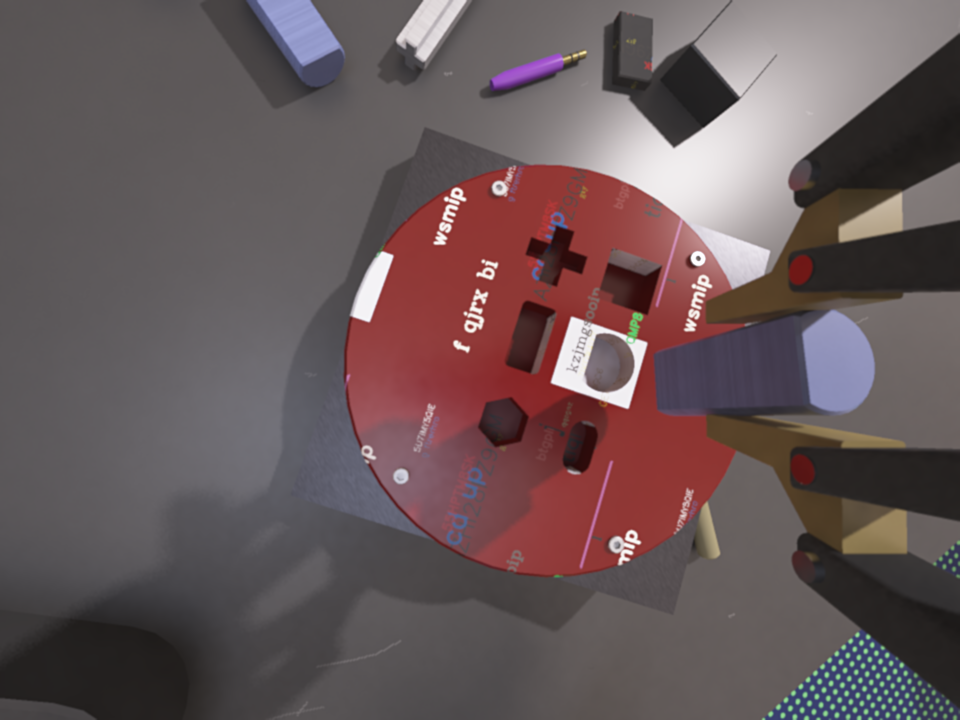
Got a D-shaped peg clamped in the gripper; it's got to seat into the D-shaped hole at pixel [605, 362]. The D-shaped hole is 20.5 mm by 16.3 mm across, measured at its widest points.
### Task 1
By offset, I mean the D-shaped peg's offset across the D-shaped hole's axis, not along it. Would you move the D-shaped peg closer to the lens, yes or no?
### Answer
Yes
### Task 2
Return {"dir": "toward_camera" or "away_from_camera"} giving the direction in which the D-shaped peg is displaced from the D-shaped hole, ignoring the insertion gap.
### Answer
{"dir": "away_from_camera"}
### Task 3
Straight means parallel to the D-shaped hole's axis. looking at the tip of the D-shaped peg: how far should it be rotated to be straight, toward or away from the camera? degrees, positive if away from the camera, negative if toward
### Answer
+4°
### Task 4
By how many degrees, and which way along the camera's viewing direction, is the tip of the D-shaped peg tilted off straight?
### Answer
4° toward the camera
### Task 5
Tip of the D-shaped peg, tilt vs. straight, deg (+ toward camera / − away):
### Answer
4°
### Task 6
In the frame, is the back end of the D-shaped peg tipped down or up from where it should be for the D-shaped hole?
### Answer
up
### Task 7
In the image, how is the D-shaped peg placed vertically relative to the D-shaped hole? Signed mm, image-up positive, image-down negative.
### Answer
-8.0 mm
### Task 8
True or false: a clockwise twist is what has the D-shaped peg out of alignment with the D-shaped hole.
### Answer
False
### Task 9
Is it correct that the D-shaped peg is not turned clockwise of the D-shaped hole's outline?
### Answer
Yes
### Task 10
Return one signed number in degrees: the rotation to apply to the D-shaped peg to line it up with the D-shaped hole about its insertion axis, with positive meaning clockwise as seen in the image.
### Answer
18
